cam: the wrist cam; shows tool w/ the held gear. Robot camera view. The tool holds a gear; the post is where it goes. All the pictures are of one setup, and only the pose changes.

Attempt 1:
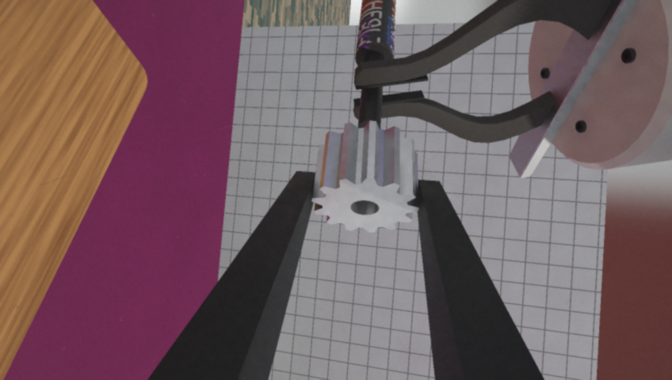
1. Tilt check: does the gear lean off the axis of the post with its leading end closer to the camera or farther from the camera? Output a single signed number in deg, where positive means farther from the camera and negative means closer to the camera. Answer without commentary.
-2
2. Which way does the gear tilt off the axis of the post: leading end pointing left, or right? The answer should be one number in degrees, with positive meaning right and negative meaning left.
-1
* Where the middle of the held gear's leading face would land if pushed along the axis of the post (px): (370, 114)

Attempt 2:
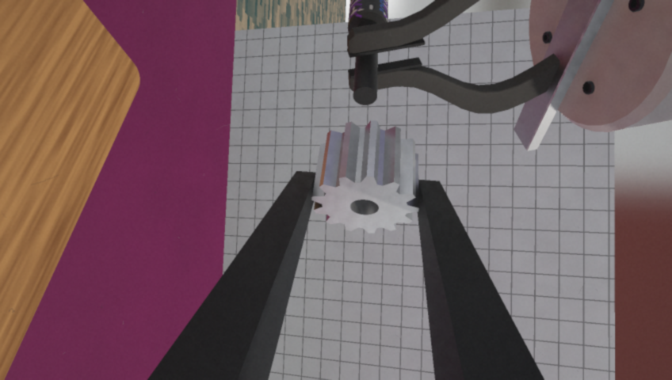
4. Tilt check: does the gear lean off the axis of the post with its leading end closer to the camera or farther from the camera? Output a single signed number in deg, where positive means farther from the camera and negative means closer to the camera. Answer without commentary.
-1
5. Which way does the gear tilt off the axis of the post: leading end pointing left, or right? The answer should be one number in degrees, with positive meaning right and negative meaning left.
2
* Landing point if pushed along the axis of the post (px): (369, 108)

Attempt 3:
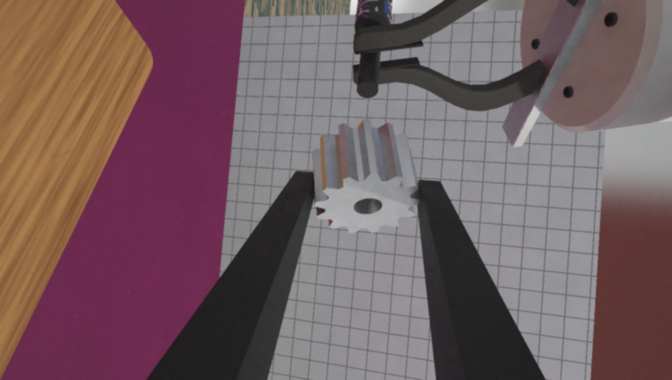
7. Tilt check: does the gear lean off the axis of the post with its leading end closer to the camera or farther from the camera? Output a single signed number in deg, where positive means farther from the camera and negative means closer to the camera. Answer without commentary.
2
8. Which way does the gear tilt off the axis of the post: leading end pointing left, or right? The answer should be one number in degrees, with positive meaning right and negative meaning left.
-9
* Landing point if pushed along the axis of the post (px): (367, 78)

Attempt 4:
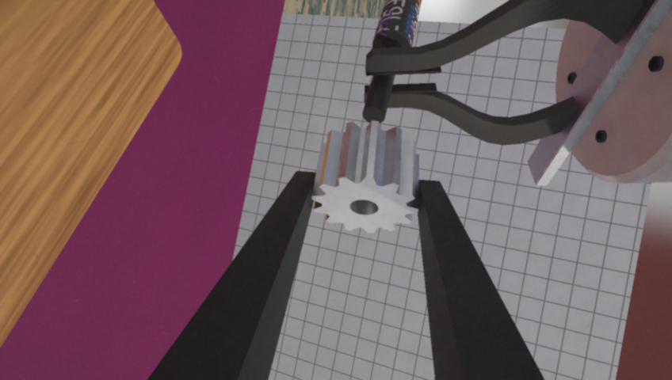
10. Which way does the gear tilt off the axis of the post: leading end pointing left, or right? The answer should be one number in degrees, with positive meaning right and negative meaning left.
-7
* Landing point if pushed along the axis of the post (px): (380, 109)

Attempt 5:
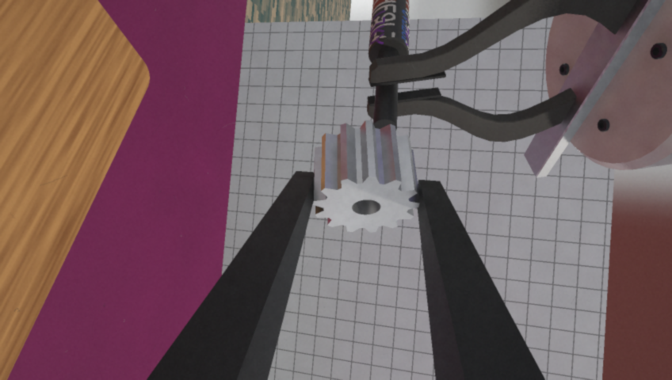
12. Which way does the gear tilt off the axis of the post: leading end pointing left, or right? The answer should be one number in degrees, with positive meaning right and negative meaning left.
-6
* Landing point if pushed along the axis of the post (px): (366, 122)

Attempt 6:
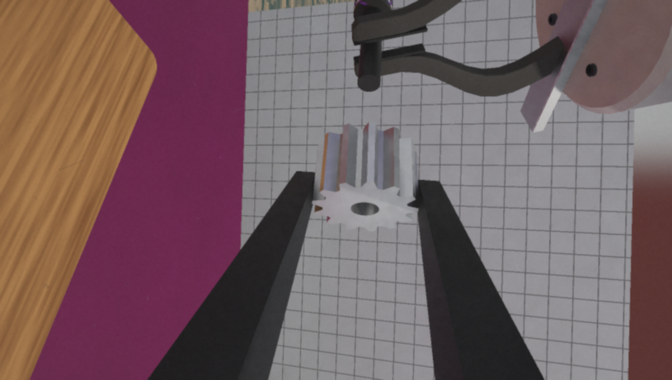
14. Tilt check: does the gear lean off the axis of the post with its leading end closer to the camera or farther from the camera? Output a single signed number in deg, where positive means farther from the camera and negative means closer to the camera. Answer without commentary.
-2
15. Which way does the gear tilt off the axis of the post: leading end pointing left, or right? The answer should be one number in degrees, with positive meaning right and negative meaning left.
-1
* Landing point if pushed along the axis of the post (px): (370, 86)

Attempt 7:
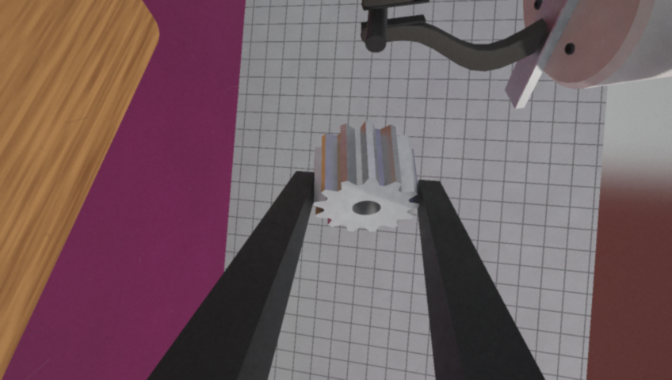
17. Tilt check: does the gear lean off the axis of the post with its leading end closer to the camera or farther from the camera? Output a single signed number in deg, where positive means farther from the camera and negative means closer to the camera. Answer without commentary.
0
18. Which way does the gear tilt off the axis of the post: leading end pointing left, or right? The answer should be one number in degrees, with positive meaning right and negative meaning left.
-6
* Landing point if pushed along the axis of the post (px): (372, 40)

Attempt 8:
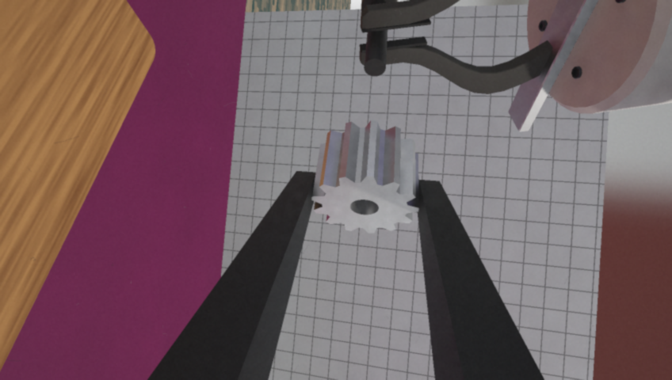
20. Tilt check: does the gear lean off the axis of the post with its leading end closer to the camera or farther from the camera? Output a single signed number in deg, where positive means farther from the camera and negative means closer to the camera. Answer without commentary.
0
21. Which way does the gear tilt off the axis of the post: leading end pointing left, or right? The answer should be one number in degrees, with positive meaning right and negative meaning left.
0
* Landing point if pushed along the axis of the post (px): (374, 67)
